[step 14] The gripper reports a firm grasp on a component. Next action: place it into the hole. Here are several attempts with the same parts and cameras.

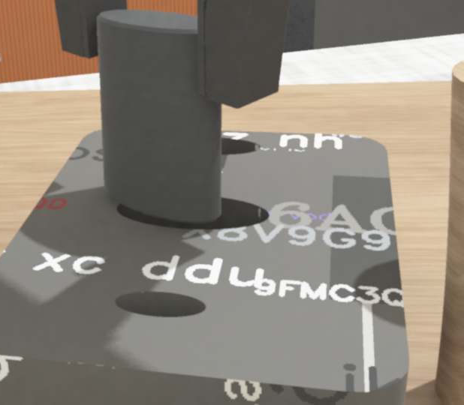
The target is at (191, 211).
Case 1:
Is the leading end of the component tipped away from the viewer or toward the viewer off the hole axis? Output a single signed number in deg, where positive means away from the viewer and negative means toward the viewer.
-4
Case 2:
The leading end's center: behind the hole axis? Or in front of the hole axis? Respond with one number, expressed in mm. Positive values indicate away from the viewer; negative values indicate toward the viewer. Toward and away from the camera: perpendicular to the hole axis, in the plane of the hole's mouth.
2.7
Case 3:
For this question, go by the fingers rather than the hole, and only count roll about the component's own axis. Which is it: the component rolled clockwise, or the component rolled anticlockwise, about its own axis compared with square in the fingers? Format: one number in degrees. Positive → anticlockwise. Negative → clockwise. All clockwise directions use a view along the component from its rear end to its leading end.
0
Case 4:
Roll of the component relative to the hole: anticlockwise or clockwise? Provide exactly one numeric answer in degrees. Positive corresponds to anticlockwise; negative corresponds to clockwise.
-36
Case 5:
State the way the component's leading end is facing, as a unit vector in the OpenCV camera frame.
[0.04, 0.93, 0.36]

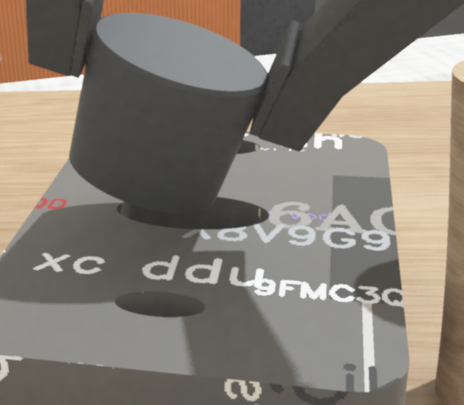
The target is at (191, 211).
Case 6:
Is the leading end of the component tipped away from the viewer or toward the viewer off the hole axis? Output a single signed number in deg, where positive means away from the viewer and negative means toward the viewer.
31
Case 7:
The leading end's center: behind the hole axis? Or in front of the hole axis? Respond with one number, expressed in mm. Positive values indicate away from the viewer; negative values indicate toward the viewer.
1.9
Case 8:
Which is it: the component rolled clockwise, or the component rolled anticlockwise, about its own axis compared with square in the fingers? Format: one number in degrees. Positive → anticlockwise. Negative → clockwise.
0
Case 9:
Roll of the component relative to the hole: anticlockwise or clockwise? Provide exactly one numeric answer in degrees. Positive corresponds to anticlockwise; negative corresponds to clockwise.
-1
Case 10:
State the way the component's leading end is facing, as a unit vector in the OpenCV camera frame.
[-0.14, 0.54, 0.83]

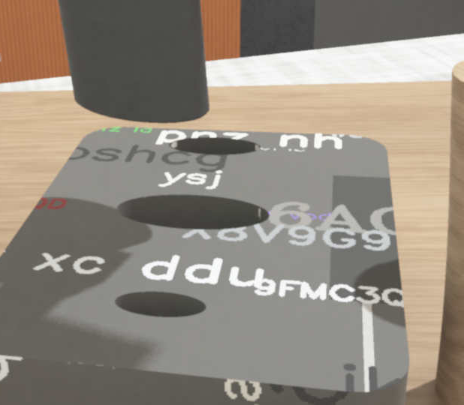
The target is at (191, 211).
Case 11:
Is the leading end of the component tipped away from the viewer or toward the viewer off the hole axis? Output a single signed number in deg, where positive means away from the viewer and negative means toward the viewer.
3
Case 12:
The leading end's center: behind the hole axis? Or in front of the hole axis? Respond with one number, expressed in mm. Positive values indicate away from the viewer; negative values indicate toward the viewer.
4.2
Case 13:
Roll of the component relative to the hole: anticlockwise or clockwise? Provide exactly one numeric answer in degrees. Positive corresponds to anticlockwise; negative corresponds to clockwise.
-24
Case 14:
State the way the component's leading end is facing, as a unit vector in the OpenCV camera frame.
[0.14, 0.87, 0.48]

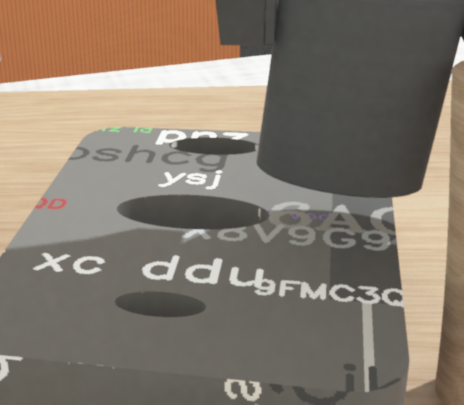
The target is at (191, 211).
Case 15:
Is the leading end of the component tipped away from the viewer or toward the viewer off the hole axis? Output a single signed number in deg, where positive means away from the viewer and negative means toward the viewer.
5
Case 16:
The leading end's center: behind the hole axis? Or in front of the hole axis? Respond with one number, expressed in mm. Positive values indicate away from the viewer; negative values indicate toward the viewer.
-2.5
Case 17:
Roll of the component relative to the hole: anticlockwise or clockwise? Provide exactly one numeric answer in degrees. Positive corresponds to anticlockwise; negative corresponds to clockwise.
0
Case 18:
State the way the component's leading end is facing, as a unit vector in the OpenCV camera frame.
[-0.03, 0.85, 0.52]

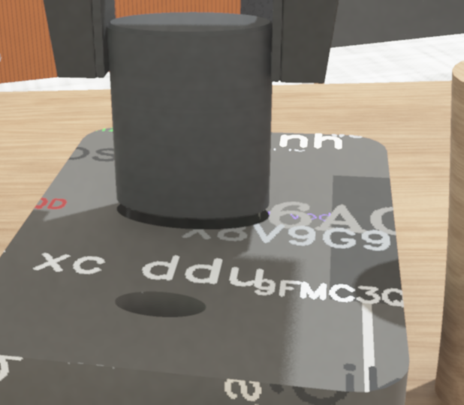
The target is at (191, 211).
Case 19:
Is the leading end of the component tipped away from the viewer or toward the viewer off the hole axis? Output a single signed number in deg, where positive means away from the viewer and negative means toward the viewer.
0
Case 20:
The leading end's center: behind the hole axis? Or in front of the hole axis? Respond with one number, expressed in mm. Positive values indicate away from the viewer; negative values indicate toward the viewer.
0.0
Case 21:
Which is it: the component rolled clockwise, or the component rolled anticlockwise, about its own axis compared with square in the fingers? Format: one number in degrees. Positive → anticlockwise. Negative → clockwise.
0
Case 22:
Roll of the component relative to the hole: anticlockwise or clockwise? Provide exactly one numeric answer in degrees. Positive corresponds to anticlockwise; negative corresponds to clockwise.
0
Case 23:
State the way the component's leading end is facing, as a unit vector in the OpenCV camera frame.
[0.06, 0.90, 0.43]

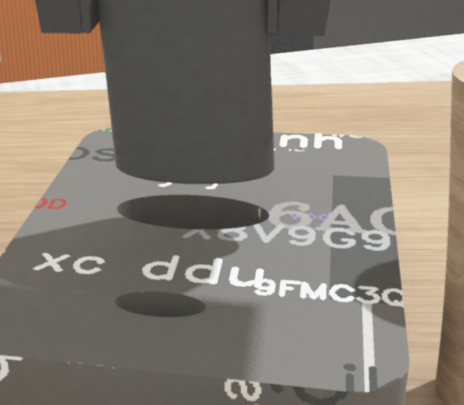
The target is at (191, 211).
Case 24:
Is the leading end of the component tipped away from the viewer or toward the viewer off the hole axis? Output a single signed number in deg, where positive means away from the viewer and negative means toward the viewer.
-2
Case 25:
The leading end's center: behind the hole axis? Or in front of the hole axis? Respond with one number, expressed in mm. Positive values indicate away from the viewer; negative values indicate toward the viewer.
-8.5
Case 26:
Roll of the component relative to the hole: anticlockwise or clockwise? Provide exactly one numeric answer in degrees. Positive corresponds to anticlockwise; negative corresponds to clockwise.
-8
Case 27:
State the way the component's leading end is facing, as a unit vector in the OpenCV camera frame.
[0.11, 0.91, 0.40]

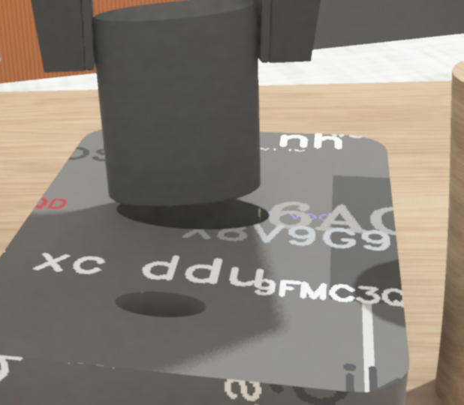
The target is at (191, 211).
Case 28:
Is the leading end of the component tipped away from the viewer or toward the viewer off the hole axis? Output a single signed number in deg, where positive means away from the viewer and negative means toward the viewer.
0
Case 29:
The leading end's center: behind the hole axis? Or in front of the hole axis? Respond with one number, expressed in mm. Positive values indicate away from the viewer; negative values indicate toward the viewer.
2.4
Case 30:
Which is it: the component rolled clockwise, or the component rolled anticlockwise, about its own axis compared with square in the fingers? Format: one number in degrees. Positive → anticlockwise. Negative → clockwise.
0
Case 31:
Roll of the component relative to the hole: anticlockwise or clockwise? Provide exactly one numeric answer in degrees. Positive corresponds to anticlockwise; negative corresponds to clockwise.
13
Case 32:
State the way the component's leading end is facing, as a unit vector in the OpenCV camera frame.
[0.09, 0.90, 0.42]
